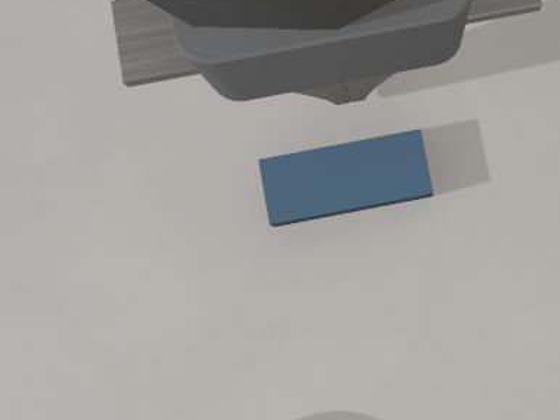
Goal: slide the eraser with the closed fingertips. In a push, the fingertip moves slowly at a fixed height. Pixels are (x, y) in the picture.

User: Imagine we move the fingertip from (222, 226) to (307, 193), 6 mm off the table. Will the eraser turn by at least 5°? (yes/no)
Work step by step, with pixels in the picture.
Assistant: In the picture, it goes mostly right.
The center of mass is at (346, 178).
The push's line passes through the center of mass.
Pushing right, through the center of mass, slides it with almost no turn.
Answer: no
